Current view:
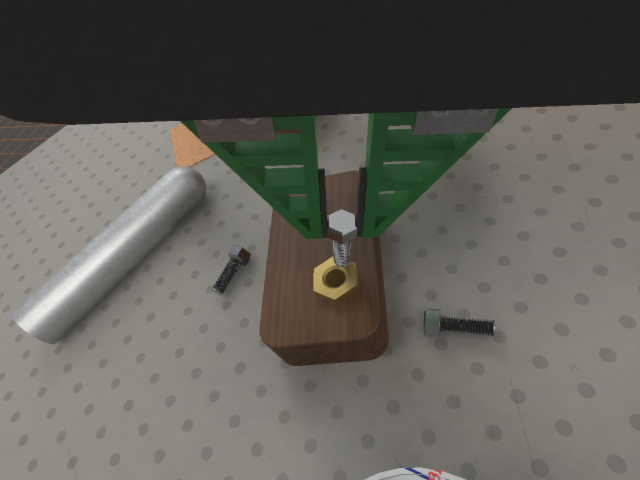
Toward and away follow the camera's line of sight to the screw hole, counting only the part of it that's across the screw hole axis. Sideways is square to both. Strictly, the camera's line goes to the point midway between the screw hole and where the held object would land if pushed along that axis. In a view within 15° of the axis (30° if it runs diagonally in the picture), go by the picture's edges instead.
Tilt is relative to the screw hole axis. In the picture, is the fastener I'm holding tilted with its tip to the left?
Yes
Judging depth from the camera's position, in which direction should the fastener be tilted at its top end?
Away from the camera's position
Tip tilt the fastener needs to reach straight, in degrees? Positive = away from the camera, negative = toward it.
-5°
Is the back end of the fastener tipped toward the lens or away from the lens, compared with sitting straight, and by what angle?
Toward the lens, 5°
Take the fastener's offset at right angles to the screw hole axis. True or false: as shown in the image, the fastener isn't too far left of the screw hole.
True
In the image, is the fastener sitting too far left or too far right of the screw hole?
Right
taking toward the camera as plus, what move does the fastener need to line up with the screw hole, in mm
+5 mm
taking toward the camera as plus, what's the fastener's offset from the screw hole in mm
-5 mm
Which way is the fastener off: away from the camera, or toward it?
away
